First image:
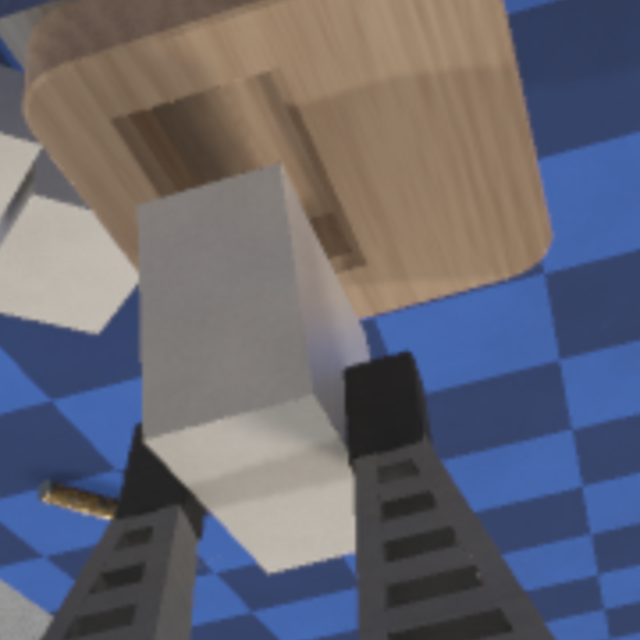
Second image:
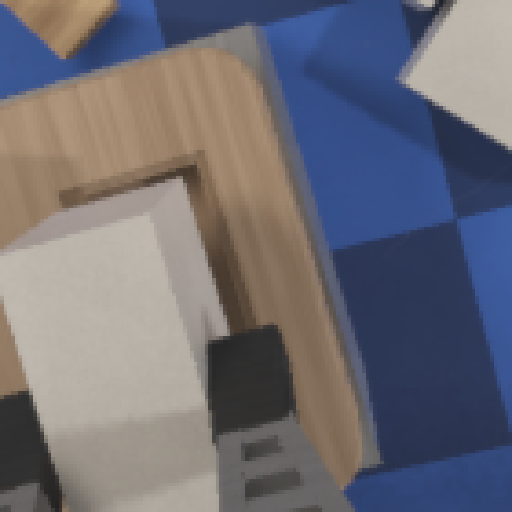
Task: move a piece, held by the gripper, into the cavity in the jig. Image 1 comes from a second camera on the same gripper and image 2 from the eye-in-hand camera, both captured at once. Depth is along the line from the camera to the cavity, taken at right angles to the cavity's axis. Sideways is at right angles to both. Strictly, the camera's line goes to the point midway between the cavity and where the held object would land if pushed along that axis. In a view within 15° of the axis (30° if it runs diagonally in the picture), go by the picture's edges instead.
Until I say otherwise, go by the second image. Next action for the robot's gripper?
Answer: It's lined up and straight, so slide it straight in.
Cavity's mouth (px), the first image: [251, 199]
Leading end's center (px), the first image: [261, 275]
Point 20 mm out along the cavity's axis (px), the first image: [263, 301]
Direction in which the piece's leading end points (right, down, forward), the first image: [-0.13, -0.74, 0.66]
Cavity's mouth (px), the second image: [173, 315]
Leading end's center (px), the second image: [161, 336]
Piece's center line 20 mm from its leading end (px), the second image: [142, 375]
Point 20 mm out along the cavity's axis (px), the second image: [158, 348]
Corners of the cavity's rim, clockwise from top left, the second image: [71, 200], [195, 164], [276, 431], [152, 463]
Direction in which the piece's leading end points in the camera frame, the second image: [0.11, -0.09, 0.99]
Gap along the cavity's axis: 15 mm
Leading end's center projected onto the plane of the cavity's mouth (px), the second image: [172, 313]
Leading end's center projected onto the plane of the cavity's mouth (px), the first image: [253, 201]
